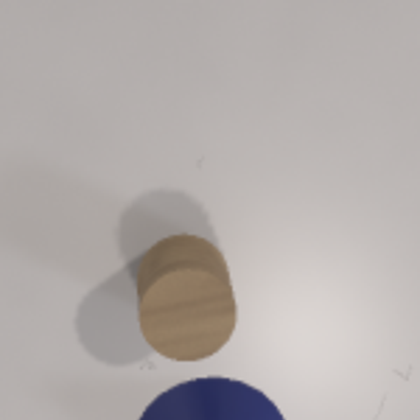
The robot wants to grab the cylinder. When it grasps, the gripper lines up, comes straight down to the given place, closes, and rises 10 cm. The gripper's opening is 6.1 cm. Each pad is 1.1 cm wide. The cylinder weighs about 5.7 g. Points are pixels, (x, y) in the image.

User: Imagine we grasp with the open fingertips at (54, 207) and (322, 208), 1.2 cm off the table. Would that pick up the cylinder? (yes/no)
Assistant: no
